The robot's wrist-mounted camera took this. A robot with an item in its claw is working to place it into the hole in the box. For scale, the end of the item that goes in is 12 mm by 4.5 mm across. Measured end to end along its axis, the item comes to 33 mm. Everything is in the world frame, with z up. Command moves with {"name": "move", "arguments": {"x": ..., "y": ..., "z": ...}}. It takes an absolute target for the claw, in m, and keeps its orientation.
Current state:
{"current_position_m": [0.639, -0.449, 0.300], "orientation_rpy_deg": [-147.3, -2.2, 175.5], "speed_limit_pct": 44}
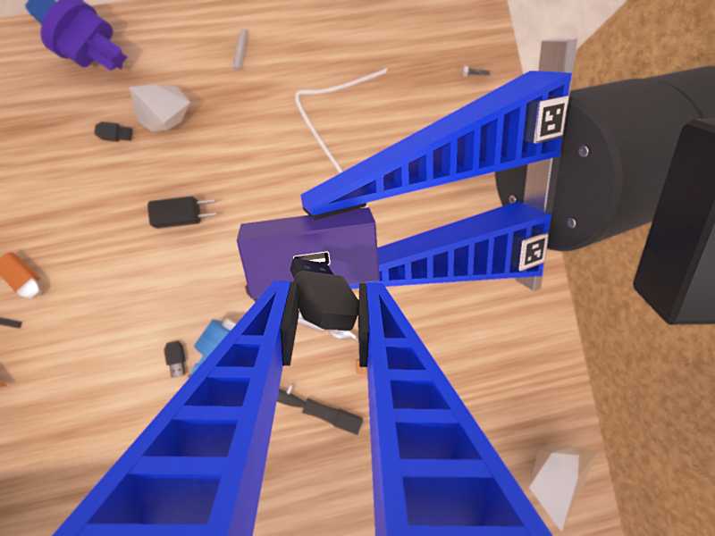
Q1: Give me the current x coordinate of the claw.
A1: 0.639 m

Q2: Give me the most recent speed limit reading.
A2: 44%
